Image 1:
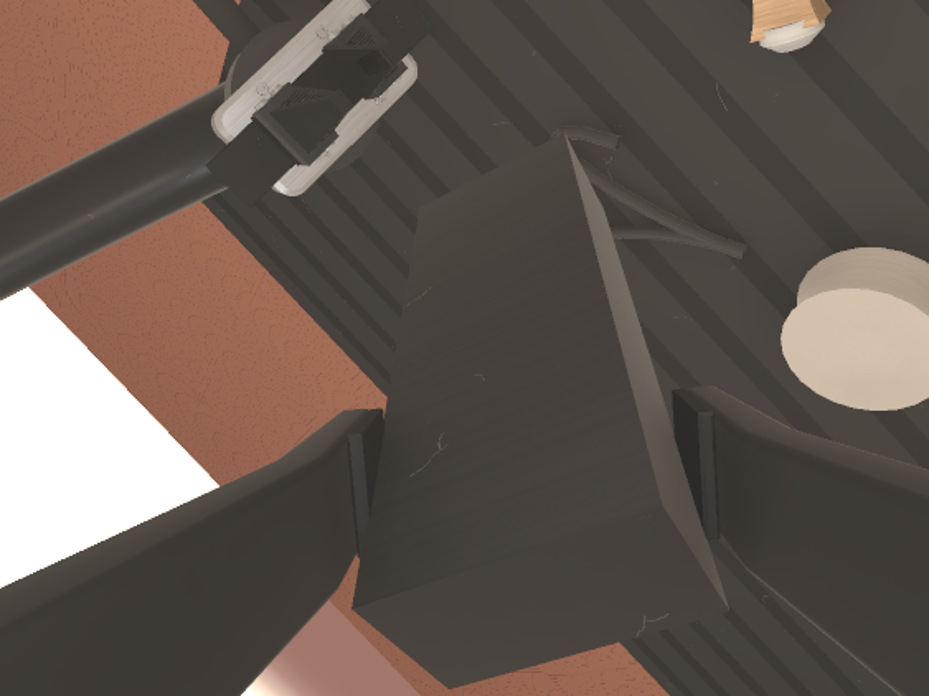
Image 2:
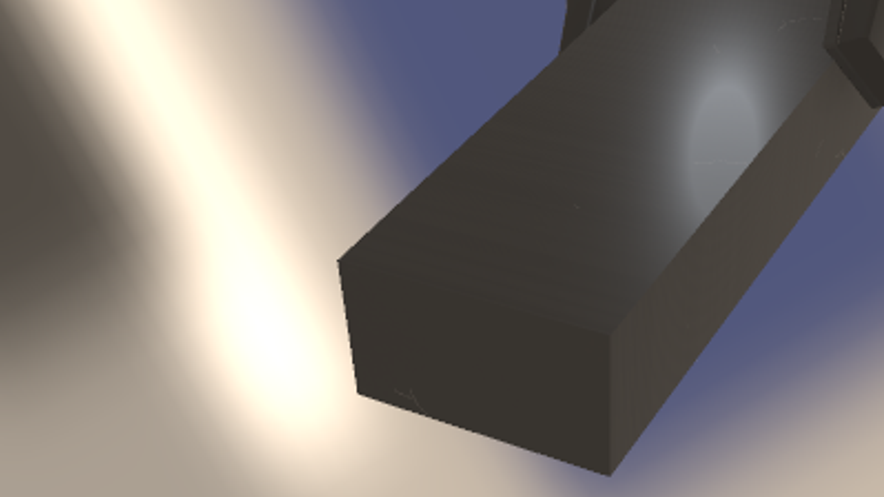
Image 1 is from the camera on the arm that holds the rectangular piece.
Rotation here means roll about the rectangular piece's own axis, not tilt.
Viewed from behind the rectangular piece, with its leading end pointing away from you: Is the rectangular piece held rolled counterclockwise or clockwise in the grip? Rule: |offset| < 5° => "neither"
counterclockwise
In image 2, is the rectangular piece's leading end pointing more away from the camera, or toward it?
toward
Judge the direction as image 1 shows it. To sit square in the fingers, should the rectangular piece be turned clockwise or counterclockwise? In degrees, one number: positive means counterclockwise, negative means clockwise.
-24
